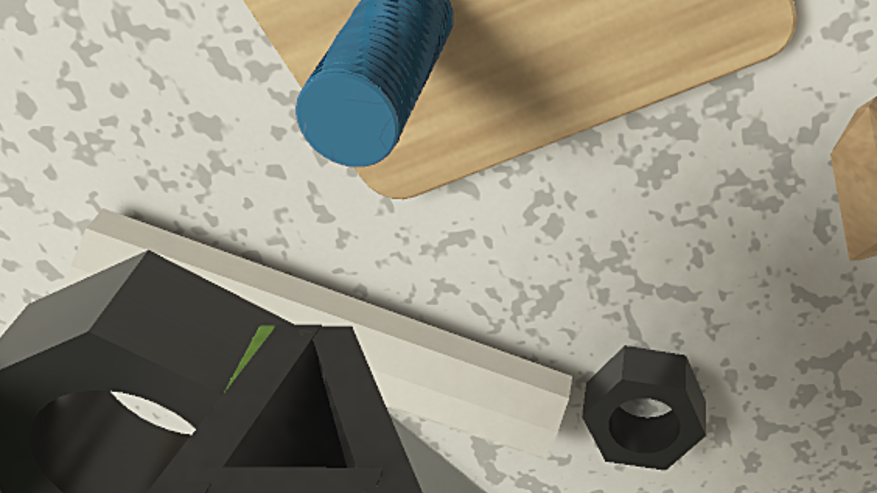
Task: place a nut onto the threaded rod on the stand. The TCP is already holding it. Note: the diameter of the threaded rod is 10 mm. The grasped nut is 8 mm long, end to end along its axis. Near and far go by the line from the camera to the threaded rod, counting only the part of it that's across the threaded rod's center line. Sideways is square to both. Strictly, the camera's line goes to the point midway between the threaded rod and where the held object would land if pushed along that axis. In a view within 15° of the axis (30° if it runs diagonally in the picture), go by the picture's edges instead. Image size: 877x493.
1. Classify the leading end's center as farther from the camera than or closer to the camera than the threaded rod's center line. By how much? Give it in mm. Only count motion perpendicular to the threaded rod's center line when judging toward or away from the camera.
2.6 mm closer
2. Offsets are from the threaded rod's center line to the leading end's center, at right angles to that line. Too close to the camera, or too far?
Too close.
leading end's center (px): (181, 372)
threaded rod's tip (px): (346, 122)
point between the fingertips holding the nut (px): (145, 409)
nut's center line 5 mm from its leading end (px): (151, 423)
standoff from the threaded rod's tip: 42.7 mm
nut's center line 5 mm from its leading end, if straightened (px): (151, 423)
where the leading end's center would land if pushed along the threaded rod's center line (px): (347, 94)
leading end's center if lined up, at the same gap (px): (184, 406)
